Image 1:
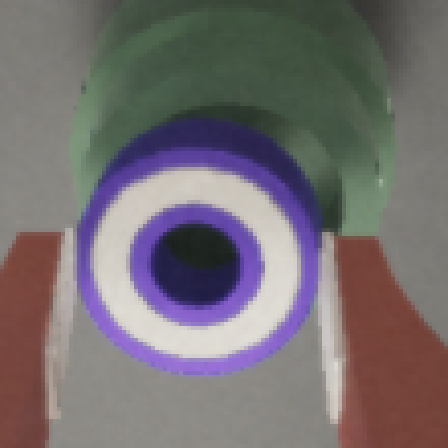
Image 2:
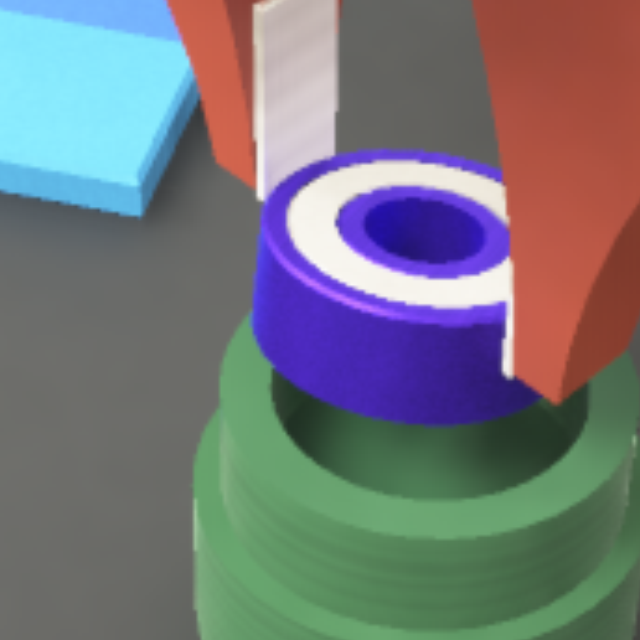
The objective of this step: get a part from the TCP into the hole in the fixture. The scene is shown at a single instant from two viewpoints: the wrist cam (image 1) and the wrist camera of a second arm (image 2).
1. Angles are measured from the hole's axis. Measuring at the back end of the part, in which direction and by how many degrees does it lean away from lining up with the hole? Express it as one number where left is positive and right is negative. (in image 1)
+3°
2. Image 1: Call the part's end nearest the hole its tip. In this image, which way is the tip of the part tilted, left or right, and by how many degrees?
Right, 3 degrees
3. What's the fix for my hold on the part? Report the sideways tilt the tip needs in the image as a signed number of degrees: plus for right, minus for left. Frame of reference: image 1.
-3°
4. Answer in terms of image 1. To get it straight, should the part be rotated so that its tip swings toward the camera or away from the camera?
Toward the camera
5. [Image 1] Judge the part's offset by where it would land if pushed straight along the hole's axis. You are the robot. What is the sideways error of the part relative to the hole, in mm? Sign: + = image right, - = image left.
-2.0 mm
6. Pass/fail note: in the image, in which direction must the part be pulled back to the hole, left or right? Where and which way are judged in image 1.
Right
